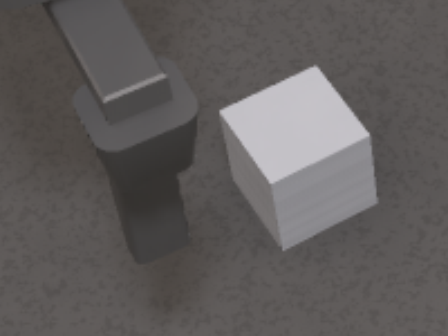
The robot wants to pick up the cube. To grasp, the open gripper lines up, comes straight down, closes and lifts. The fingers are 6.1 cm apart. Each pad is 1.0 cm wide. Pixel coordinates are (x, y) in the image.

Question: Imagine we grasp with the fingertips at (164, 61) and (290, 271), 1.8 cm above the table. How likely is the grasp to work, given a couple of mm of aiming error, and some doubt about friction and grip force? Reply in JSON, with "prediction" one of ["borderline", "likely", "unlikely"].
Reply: {"prediction": "borderline"}
